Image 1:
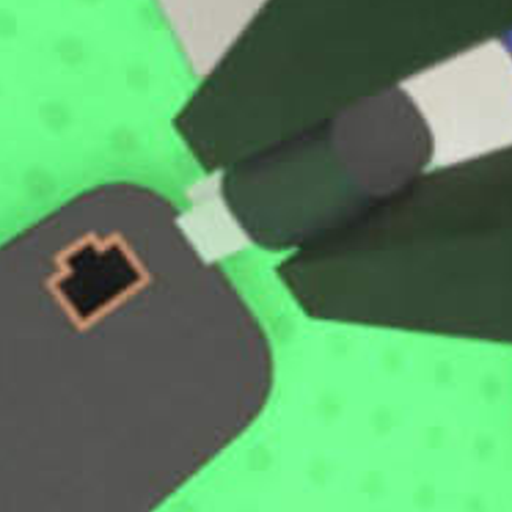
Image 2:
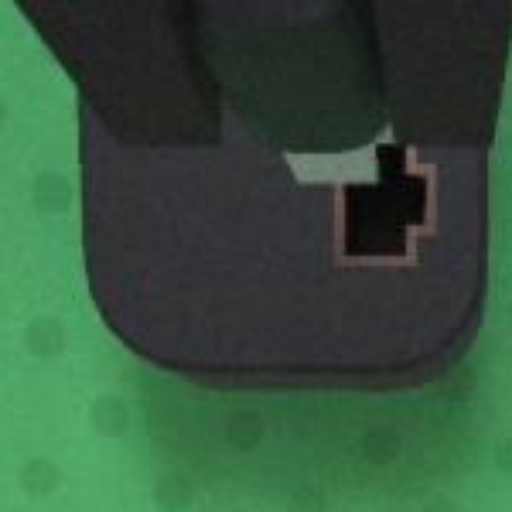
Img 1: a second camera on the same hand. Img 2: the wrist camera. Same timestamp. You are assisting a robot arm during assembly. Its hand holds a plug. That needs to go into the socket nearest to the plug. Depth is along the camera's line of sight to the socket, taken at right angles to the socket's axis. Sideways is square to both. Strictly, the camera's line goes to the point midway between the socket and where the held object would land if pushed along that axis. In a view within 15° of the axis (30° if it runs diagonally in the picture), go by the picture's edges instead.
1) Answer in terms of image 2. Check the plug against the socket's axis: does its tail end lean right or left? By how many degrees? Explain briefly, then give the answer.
Tip at (336, 109)
20 mm back along its center line: (306, 24)
If it were straight, that would be at (306, 24)
The difference has a component of 0.0 px right
At about 14.19 px/mm, that's 0.0 / 14.19 = 0.0 mm
Its tail end leans asin(0.0 / 20) = 0° that way
So: 0°
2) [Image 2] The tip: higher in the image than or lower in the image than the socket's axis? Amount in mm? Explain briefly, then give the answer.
Tip at (336, 109), socket at (375, 200)
Gap along the axis ≈ 41.2 mm
Pushed straight in, it lands at (375, 218)
Its miss has a component of 18.0 px down in the image
Scale that way ≈ 9.49 px/mm
Offset = 18.0 / 9.49 = 1.9 mm
So: Lower, 1.9 mm
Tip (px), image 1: (223, 217)
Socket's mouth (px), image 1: (99, 281)
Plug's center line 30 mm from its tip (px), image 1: (345, 158)
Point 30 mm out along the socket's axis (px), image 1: (177, 243)
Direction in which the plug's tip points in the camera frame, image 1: [-0.57, 0.16, 0.81]
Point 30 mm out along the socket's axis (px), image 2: (348, 123)
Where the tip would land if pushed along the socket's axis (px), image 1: (108, 273)
